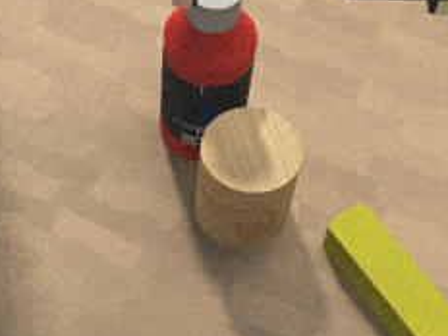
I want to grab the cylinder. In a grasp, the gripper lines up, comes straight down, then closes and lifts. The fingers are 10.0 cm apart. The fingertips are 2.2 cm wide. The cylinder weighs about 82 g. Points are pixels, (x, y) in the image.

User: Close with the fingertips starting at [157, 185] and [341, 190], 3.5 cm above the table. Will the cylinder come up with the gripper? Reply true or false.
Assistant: true
